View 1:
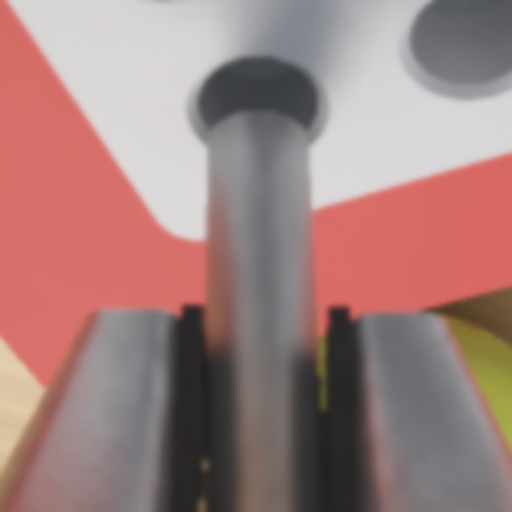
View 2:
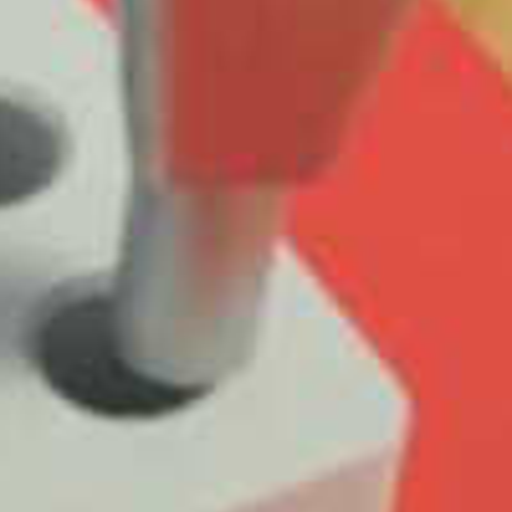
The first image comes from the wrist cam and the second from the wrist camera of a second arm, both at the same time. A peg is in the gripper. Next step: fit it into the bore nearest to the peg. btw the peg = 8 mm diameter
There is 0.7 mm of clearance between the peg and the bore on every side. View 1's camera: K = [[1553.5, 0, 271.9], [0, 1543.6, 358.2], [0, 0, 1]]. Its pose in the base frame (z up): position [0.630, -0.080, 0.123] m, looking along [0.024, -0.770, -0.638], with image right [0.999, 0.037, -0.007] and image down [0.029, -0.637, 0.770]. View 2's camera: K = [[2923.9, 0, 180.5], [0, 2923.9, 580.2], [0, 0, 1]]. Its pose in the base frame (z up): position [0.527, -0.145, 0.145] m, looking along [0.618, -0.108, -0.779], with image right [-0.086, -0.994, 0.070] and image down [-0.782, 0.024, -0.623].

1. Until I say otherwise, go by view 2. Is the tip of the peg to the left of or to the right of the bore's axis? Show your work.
Leading end at [182, 330], bore at [125, 344]
Gap along the axis ≈ 0.8 mm
Pushed straight in, it lands at [181, 341]
Its miss has a component of 55.4 px to the right
Scale that way ≈ 19.15 px/mm
Offset = 55.4 / 19.15 = 2.9 mm
Answer: Right
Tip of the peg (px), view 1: [257, 147]
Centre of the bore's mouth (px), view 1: [257, 111]
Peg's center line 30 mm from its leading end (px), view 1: [264, 476]
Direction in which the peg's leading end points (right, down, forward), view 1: [-0.02, -0.80, 0.59]
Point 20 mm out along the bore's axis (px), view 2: [149, 50]
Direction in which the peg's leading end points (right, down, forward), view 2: [-0.12, 0.65, 0.75]
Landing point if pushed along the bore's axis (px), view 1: [258, 139]
